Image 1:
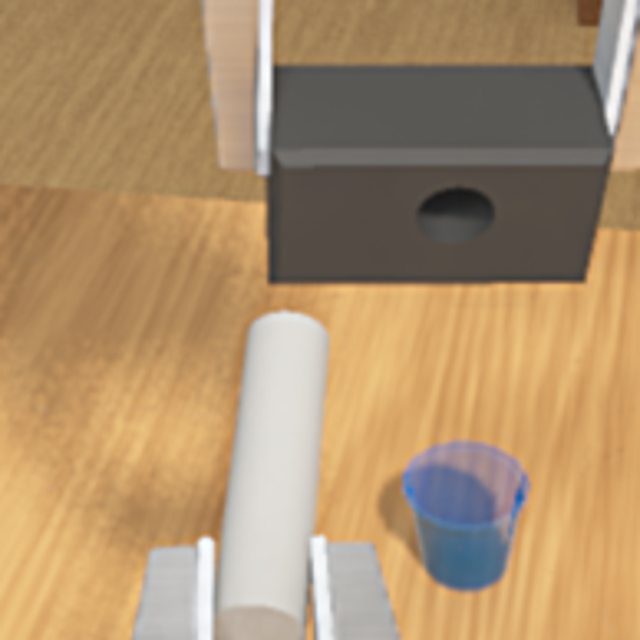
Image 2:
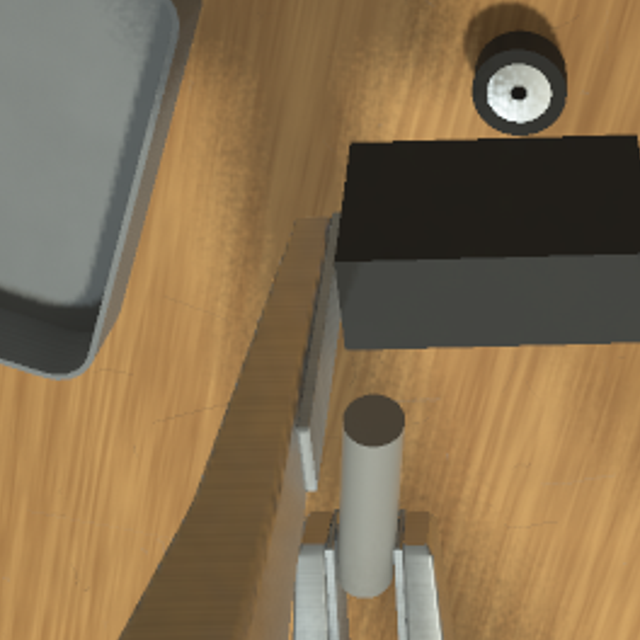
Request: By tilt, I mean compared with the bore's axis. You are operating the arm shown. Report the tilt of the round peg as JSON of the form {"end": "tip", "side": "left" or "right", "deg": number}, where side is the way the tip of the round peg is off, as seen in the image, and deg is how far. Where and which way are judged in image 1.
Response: {"end": "tip", "side": "right", "deg": 6.3}

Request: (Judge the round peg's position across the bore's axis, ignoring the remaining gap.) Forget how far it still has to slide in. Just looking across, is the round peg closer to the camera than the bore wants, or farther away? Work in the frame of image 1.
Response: closer

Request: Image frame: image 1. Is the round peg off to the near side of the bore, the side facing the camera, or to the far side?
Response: near

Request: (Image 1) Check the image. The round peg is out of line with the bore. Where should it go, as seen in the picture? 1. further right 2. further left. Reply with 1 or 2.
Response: 1

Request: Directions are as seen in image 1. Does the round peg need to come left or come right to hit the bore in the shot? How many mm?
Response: Right, 22.9 mm

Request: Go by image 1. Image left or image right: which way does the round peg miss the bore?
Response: Image left
